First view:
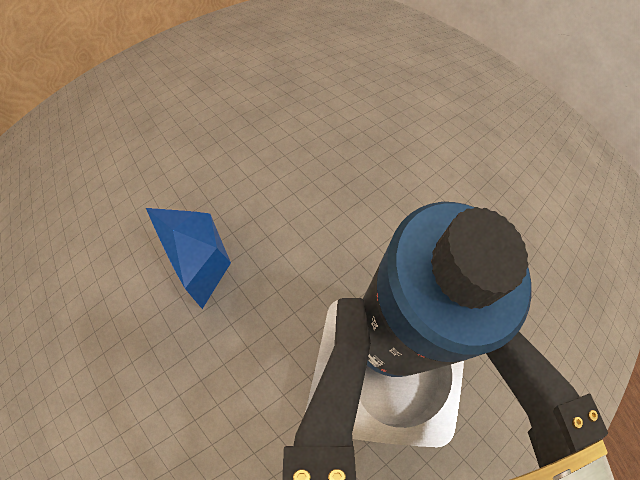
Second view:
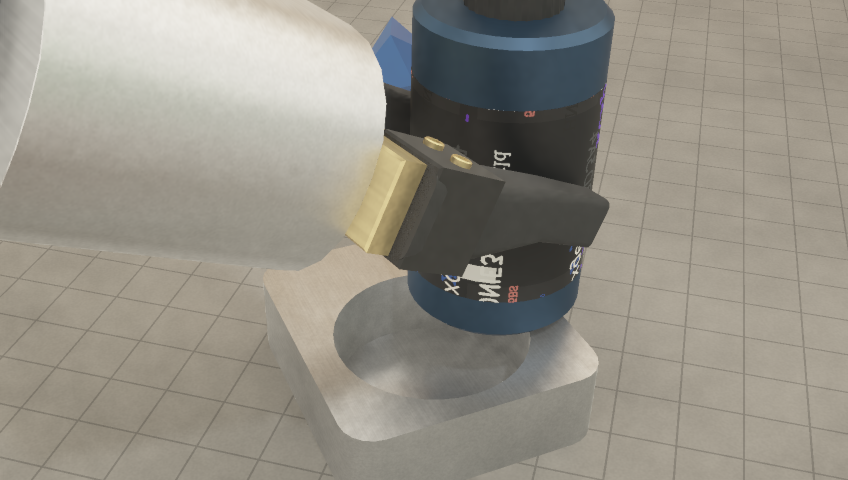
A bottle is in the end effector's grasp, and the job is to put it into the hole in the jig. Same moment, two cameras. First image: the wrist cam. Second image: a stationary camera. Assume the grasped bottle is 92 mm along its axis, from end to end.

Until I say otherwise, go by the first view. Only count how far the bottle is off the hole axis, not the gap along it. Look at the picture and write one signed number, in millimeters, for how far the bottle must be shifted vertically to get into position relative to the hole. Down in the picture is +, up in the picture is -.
+23.4 mm
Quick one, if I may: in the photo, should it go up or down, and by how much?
Down, 23.4 mm
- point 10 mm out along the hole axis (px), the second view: (432, 301)
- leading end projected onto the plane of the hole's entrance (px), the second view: (491, 292)
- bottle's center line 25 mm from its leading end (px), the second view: (498, 208)
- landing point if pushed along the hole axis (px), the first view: (395, 332)
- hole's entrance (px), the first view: (406, 377)
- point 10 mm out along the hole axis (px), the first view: (412, 376)
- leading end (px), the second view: (492, 286)
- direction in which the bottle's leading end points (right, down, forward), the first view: [0.00, 0.46, 0.89]
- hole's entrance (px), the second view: (431, 331)
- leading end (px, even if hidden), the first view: (396, 331)
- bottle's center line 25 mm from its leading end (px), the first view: (411, 319)
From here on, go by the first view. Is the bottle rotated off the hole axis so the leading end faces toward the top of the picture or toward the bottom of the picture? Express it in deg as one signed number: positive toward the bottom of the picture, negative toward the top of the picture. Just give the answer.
0.7
